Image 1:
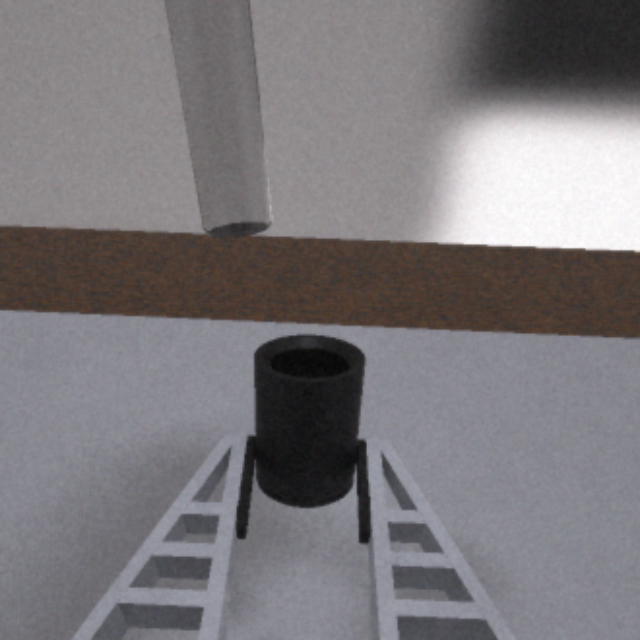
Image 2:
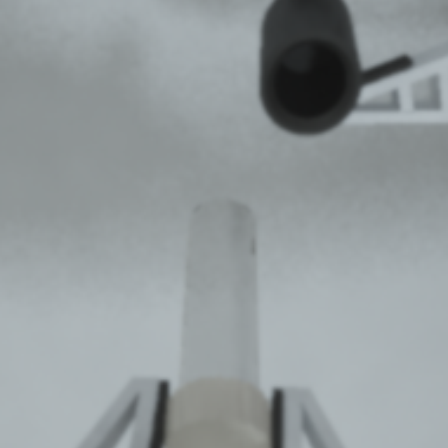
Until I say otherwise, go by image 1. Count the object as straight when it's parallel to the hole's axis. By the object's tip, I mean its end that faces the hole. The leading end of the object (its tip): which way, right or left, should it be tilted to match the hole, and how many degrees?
Left, 6.3°
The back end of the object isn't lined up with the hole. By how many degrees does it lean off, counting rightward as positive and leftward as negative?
-6.3°
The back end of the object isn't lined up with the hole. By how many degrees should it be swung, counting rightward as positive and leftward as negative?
+6.3°
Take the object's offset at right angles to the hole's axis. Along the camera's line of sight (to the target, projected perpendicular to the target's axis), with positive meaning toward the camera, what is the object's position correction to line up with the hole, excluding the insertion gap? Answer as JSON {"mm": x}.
{"mm": 22.9}
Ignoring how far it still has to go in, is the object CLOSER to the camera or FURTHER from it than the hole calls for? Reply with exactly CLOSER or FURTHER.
FURTHER
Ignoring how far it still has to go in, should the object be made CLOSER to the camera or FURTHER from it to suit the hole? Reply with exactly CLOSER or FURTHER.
CLOSER
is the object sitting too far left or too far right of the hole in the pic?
too far left
